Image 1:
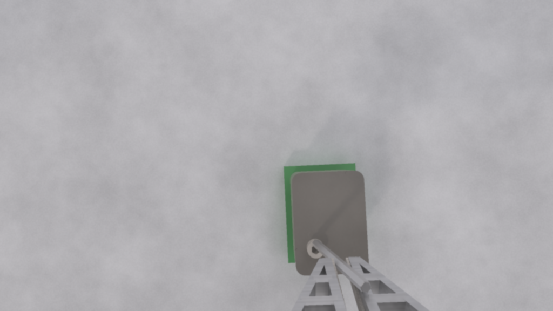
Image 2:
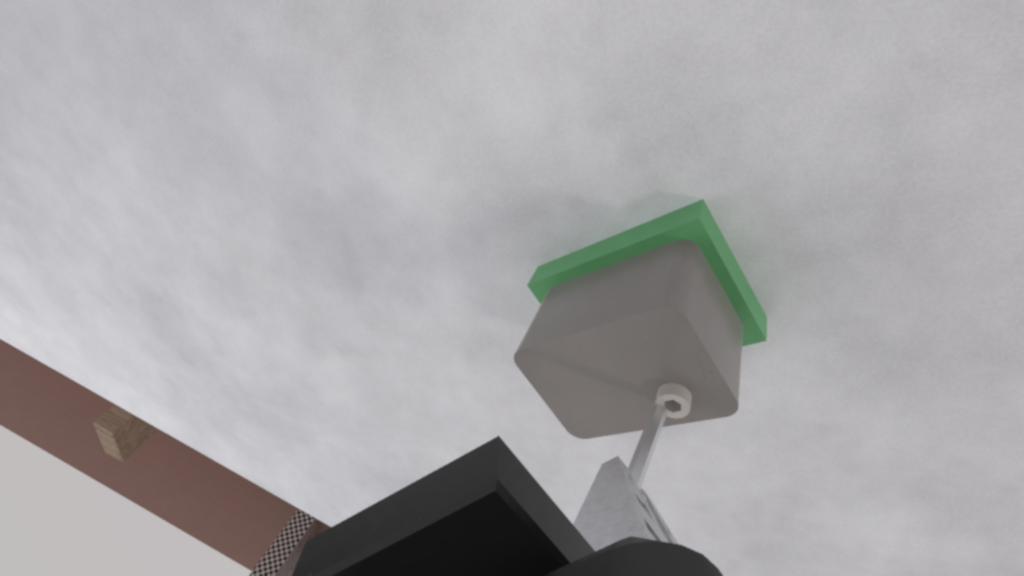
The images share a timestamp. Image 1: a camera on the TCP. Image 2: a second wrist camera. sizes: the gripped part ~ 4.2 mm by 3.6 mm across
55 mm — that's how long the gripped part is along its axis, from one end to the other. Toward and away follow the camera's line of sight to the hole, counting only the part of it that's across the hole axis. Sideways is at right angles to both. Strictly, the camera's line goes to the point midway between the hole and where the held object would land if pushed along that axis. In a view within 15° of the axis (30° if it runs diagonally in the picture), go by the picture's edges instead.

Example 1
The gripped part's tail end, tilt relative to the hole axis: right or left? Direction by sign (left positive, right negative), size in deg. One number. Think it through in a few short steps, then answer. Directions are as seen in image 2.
Tip at [659, 409]
20 mm back along its center line: [641, 457]
If it were straight, that would be at [647, 470]
The difference has a component of 7.8 px left
At about 4.28 px/mm, that's 7.8 / 4.28 = 1.8 mm
Its tail end leans asin(1.8 / 20) = 5° that way, so its tip points right
Final answer: 5
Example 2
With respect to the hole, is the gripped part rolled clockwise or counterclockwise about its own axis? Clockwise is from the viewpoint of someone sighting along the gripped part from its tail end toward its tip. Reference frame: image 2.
counterclockwise
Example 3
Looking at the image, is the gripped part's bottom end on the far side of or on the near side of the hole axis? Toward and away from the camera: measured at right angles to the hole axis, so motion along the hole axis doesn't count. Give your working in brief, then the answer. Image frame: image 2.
Image 2: tip at [659, 409], hole at [672, 406]
Image 1: tip at [315, 243], hole at [315, 249]
Let g be the gap along the axis, d the offset away from image 2's camera, and s the offset to the right in image 2
s ≈ -3.0 mm
In image 2 it looks 1.7 mm out along the axis: 0.74 g + 0.68 d + 0.01 s = 1.7
In image 1 it looks -3.1 mm out along the axis: 0.29 g - 0.76 d + 0.58 s = -3.1
Solving: g = 0.5 mm, d = 2.0 mm
Final answer: far side
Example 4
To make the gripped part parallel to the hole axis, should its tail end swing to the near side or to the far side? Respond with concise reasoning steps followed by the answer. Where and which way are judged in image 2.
Tip at [659, 409]
20 mm back along its center line: [641, 457]
If it were straight, that would be at [647, 470]
The difference has a component of 9.1 px to the near side
At about 2.51 px/mm, that's 9.1 / 2.51 = 3.6 mm
Its tail end leans asin(3.6 / 20) = 10° that way, so its tip points to the far side
Final answer: far side
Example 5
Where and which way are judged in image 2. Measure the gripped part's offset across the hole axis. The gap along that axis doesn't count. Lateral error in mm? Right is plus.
-3.0 mm
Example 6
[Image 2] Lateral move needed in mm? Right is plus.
3.0 mm
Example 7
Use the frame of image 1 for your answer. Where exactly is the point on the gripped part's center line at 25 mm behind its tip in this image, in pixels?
[333, 258]
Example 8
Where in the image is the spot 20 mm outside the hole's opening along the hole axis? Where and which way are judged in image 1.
[320, 262]
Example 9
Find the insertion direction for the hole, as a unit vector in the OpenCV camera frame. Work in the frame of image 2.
[0.35, -0.57, 0.74]
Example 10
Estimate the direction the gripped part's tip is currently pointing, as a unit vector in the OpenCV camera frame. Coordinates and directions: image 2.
[0.44, -0.40, 0.81]
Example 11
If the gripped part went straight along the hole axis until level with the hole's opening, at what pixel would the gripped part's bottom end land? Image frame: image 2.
[660, 408]
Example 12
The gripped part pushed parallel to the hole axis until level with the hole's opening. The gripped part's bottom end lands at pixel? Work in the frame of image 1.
[315, 242]
